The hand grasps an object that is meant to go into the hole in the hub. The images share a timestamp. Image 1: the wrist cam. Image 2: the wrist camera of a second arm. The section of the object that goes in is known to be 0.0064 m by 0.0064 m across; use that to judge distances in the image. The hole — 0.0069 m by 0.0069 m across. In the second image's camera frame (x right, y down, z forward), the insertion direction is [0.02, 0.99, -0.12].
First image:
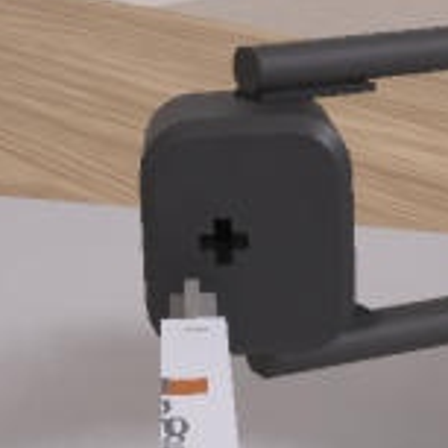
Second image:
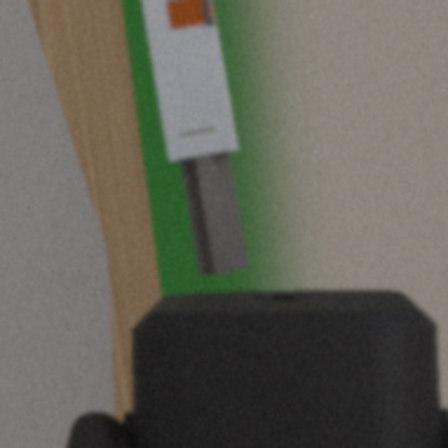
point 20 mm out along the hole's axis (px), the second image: [278, 135]
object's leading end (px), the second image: [224, 271]
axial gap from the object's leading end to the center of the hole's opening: 2.9 mm
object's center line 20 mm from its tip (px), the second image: [197, 117]
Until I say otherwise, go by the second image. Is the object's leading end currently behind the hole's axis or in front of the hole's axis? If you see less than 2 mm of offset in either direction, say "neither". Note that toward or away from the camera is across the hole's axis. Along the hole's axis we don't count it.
behind
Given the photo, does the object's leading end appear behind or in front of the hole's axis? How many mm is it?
4.9 mm behind
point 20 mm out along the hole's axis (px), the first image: [227, 280]
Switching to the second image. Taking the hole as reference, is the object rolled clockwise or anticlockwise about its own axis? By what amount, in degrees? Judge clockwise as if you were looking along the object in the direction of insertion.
0 degrees
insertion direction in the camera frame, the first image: [0.05, -0.17, 0.98]
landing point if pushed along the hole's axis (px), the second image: [224, 294]
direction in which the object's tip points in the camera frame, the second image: [0.17, 0.98, -0.11]
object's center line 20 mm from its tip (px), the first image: [195, 366]
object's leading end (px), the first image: [192, 299]
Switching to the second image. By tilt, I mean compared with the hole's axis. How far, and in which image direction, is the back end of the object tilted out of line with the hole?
9° to the left
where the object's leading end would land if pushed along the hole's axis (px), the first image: [192, 293]
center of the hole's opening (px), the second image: [282, 297]
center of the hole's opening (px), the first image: [223, 241]
